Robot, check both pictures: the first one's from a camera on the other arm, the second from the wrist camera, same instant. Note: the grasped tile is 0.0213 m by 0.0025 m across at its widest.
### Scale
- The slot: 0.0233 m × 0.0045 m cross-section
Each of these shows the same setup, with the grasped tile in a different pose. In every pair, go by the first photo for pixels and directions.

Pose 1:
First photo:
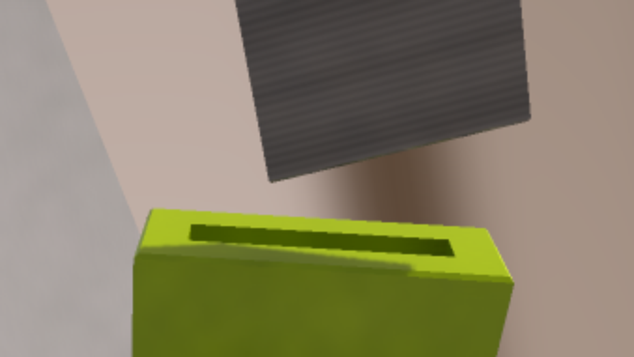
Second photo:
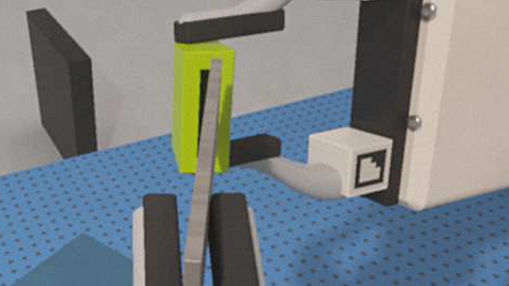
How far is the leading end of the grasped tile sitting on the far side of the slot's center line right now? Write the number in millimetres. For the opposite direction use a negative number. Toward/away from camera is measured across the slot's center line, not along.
0
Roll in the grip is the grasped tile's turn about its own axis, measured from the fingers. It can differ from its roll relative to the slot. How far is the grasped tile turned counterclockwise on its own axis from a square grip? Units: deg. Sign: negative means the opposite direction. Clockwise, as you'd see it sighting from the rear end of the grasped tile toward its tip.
+2
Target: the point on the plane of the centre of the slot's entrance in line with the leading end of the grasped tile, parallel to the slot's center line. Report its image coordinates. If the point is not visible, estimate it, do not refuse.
(380, 246)
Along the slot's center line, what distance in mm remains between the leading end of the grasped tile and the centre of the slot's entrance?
8 mm

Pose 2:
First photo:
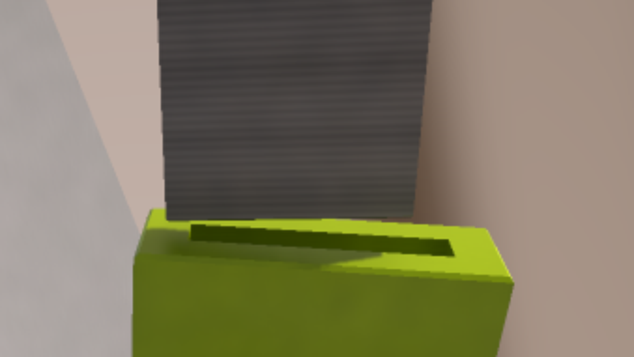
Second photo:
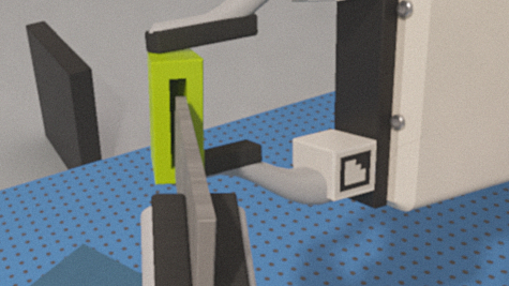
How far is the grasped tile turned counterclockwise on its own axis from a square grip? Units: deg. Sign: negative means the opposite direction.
+1
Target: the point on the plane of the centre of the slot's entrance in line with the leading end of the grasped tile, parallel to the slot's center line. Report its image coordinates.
(285, 238)
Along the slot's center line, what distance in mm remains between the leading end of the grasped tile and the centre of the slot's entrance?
2 mm

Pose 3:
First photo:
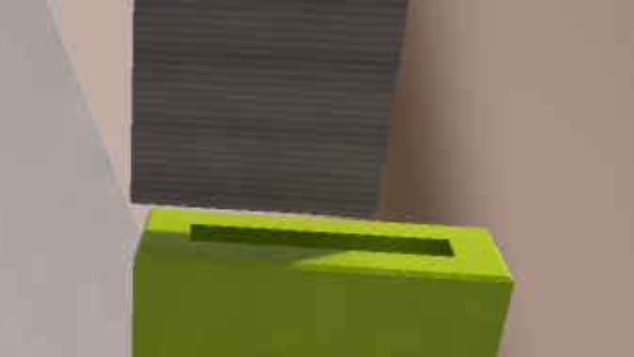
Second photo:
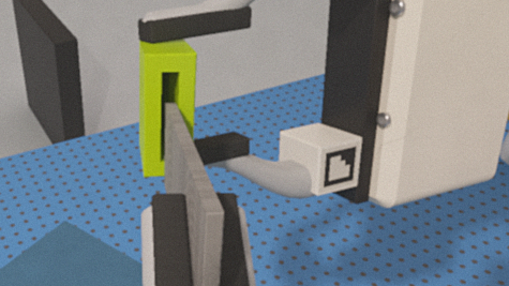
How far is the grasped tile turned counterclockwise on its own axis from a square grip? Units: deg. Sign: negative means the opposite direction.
0
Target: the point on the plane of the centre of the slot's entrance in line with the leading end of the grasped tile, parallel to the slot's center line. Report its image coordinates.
(249, 235)
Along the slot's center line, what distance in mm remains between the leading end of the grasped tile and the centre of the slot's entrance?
3 mm
